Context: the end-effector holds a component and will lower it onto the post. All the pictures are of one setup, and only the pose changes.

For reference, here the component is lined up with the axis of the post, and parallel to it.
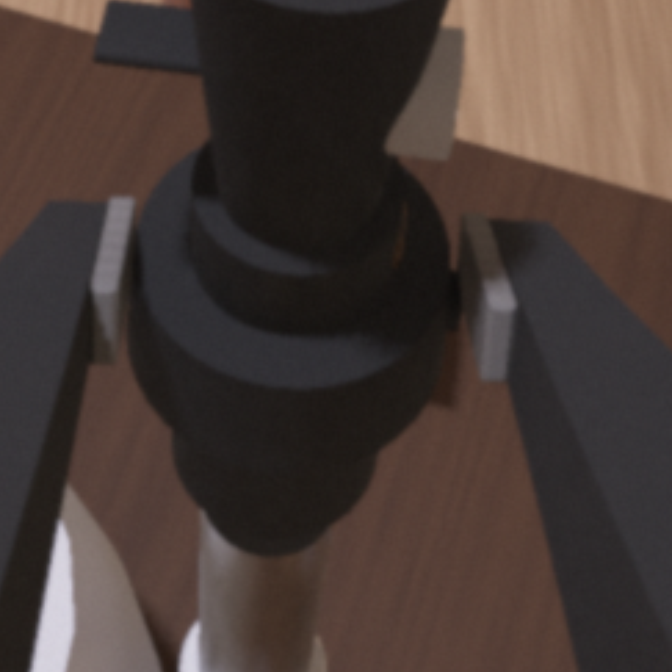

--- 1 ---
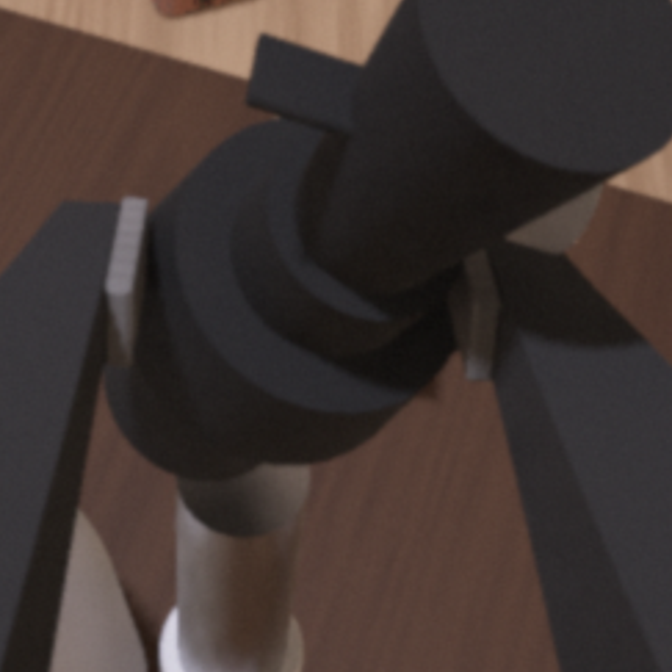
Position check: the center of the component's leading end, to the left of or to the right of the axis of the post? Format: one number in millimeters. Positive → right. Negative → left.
-5
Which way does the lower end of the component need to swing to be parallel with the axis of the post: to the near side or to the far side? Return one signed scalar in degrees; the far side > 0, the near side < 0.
-11
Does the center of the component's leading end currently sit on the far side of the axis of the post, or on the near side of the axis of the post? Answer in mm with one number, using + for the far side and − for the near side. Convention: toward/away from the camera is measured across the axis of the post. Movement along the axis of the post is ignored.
2
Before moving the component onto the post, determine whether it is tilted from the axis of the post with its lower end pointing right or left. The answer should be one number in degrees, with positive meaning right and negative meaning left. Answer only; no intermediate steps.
-18
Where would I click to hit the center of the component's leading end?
[201, 381]
